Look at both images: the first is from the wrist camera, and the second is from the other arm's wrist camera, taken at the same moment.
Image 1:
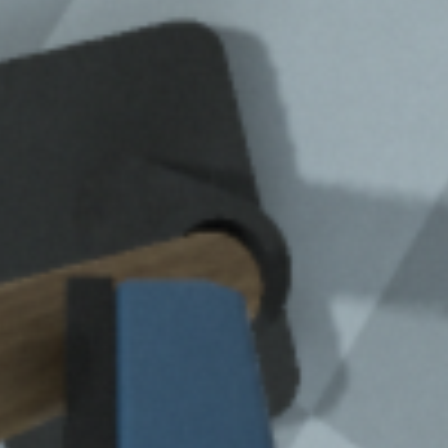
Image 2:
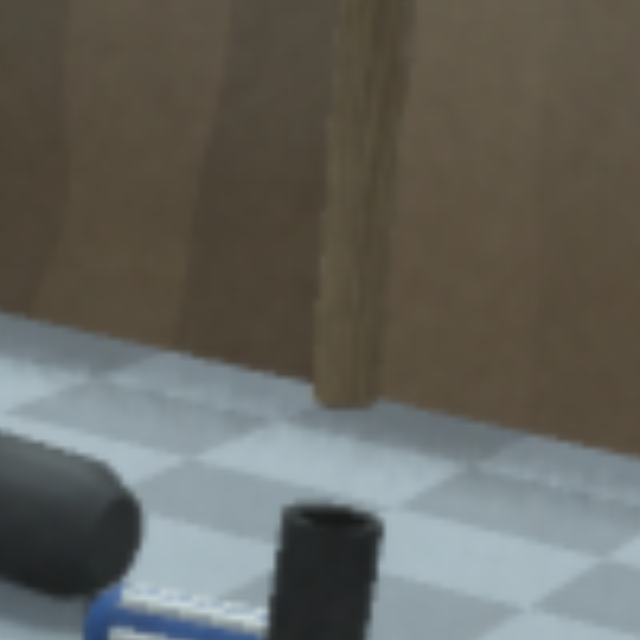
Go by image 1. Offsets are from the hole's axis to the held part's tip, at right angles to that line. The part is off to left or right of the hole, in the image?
Left

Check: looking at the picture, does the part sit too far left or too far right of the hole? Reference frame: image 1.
Too far left

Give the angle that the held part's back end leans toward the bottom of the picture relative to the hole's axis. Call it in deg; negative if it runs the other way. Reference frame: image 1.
-0.5

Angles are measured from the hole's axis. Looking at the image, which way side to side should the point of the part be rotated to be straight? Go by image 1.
Left

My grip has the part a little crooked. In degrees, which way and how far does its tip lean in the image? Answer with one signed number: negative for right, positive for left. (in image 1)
-21.4°
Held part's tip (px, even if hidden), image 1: (214, 285)
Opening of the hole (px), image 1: (219, 270)
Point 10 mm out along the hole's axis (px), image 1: (240, 284)
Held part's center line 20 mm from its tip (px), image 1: (135, 313)
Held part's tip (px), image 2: (345, 406)
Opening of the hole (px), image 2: (333, 517)
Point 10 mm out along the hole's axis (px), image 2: (347, 420)
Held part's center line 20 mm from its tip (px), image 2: (359, 204)
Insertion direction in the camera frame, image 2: [-0.11, 0.91, 0.39]
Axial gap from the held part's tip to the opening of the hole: 10.8 mm
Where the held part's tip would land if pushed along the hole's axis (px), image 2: (329, 512)
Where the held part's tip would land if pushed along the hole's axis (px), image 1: (193, 271)
